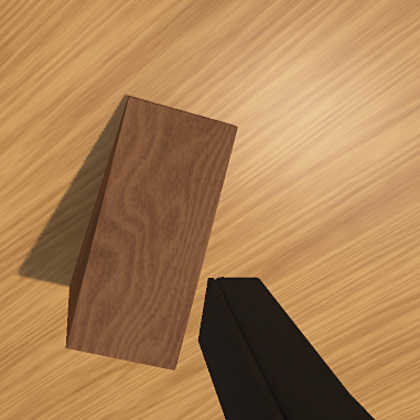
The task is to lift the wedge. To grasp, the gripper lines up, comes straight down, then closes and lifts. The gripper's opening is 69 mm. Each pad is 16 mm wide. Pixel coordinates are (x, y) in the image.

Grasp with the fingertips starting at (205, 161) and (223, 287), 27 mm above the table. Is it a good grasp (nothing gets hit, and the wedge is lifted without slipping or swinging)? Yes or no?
No
